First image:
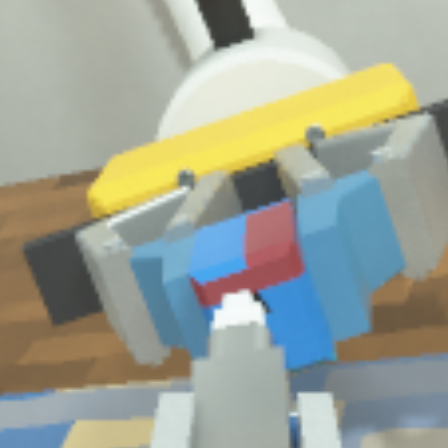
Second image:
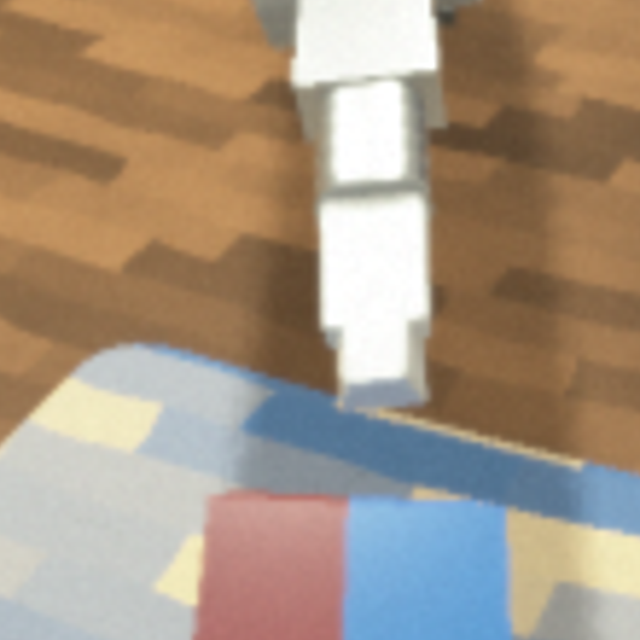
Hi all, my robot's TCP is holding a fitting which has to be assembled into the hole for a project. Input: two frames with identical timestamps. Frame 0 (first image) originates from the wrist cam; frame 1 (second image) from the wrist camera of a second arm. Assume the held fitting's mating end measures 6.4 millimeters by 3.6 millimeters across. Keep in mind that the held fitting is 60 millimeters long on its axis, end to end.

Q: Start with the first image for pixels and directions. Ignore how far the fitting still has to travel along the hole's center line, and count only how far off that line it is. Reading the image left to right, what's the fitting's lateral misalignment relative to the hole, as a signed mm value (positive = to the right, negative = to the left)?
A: -1.6 mm
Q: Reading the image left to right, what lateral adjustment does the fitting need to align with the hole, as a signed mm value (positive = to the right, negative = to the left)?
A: +1.6 mm
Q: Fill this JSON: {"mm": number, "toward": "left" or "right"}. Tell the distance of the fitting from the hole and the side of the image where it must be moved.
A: {"mm": 1.6, "toward": "right"}
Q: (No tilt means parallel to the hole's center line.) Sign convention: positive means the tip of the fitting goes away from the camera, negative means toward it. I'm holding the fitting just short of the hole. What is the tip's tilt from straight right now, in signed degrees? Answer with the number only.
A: 2
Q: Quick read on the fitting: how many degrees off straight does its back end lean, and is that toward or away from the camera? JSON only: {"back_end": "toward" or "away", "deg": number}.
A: {"back_end": "toward", "deg": 2}
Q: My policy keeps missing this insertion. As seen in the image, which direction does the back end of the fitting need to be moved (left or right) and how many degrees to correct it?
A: Left, 2 degrees
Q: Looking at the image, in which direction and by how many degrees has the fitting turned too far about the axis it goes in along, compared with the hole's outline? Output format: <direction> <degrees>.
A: clockwise 10
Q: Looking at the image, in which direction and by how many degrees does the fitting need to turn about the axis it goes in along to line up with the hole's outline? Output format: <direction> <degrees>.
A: counterclockwise 10
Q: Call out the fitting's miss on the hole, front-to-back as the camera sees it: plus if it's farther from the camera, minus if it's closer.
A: -4.5 mm
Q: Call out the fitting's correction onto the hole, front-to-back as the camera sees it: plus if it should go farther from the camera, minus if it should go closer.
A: +4.5 mm
